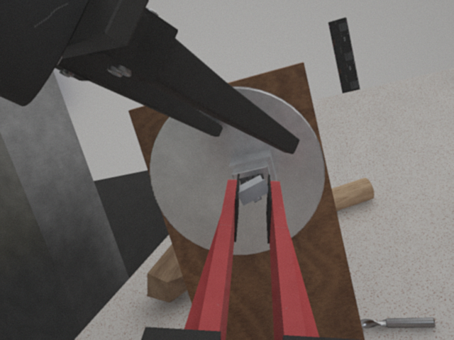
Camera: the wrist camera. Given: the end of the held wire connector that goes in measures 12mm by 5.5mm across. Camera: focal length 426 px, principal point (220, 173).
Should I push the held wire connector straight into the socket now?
Not yet. Tilt the held wire connector's rear end 3° left and 11° farther from the camera, pivoting on its tip. Roll it 13° clockwise, as seen from its rear end. Then push it straight in.
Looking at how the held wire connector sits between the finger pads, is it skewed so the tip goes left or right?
Left
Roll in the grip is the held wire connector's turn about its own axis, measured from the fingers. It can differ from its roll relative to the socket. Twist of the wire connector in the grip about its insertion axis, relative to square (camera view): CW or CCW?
CCW
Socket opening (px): (252, 181)
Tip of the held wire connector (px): (251, 185)
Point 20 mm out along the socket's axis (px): (250, 193)
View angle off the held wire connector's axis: 8°
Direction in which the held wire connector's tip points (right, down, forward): [0.03, -0.10, 0.99]
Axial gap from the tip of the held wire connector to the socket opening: 7.4 mm
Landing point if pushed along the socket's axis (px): (252, 181)
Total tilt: 11°
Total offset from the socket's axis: 0.0 mm
